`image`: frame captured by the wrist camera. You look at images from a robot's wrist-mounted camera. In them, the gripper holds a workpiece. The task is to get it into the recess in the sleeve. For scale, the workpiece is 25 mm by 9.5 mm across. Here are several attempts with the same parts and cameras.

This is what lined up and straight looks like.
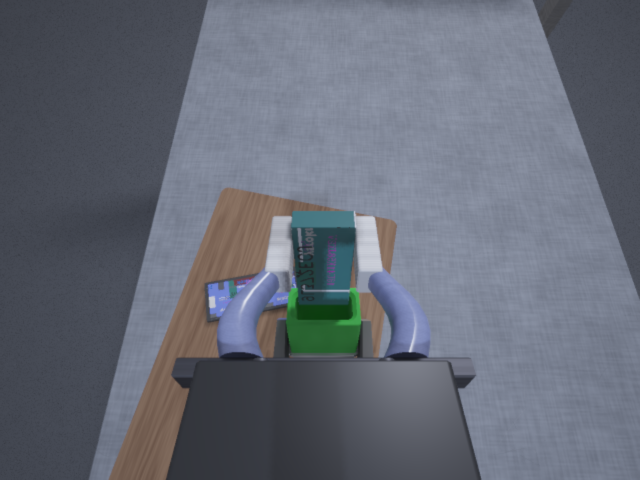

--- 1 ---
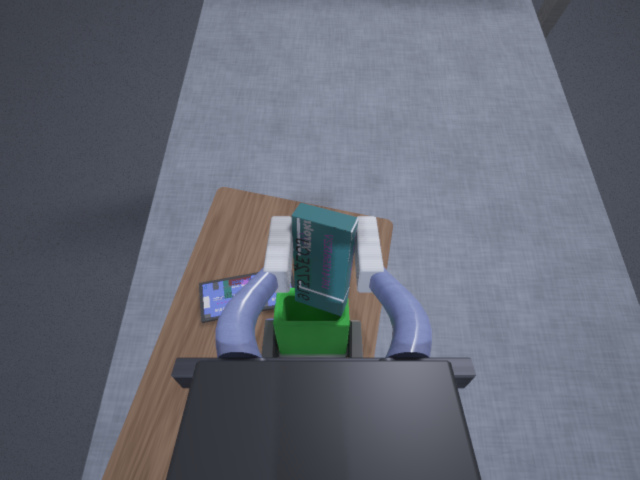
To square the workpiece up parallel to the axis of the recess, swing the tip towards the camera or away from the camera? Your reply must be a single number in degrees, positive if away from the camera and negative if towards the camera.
4
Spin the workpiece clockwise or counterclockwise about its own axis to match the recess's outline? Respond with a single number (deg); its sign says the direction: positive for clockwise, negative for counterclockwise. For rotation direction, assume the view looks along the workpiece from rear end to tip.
-21
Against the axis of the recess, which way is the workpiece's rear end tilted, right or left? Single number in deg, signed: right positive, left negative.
2
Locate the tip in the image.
(321, 301)
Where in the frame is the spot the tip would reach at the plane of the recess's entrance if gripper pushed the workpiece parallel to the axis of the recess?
(321, 307)
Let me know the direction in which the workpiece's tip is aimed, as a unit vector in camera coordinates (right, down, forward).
[-0.03, 0.72, 0.70]

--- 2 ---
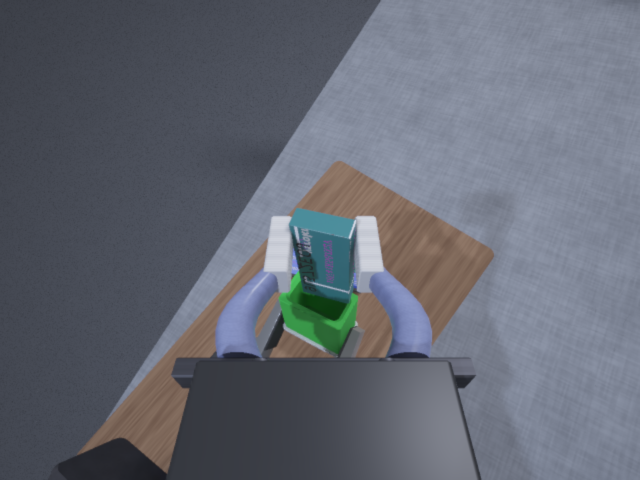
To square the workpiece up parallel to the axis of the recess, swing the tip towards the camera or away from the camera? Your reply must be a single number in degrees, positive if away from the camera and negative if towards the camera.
-3
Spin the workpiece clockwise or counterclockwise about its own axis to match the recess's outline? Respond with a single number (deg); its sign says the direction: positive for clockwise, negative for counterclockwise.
11
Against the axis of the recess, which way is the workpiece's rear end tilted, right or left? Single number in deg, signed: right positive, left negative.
-2
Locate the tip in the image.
(328, 290)
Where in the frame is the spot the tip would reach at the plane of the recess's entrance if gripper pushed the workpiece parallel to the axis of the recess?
(328, 298)
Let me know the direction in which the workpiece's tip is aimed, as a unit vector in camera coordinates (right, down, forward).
[0.05, 0.59, 0.81]
